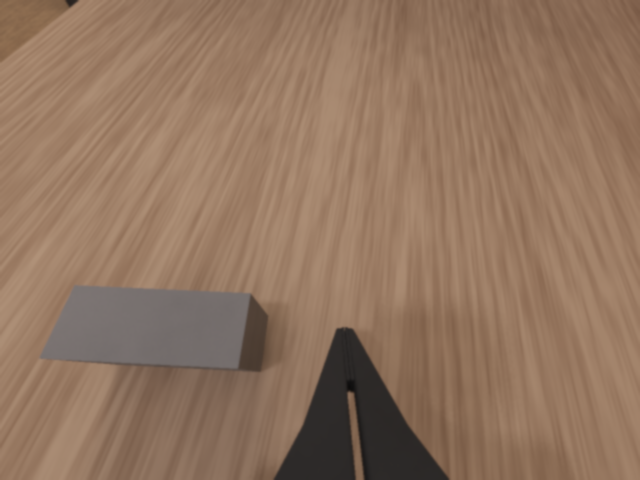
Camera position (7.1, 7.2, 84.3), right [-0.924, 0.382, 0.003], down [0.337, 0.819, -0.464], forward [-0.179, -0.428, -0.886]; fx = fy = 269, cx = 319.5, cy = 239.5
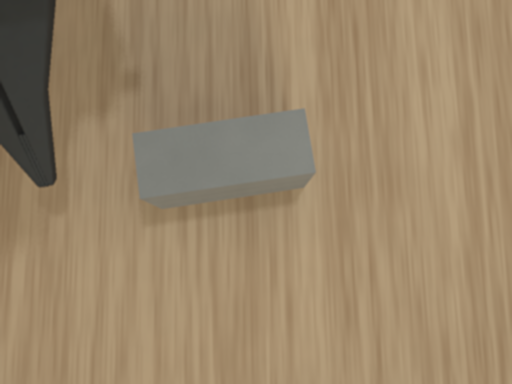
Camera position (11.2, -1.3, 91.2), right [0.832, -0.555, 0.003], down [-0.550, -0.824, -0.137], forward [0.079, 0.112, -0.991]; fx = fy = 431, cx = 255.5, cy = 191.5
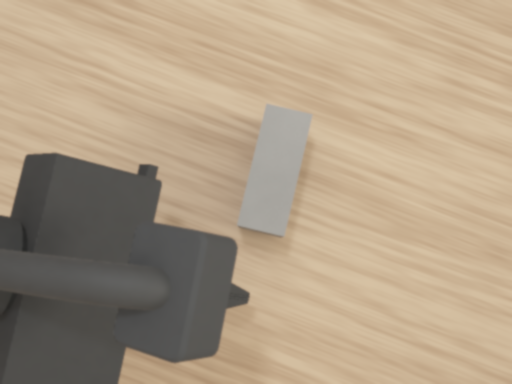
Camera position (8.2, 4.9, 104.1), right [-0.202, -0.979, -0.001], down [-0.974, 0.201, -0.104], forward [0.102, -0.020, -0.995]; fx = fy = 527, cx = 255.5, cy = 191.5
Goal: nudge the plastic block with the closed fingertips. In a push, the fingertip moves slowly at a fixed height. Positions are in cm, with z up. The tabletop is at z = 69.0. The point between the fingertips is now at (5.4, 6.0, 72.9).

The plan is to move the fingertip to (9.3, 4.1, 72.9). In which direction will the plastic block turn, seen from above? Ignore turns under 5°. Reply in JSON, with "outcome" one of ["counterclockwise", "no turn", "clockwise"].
{"outcome": "no turn"}

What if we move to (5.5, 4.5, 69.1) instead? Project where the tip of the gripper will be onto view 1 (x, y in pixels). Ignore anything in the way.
(326, 318)

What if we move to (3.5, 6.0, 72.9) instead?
(387, 313)

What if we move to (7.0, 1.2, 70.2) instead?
(279, 268)
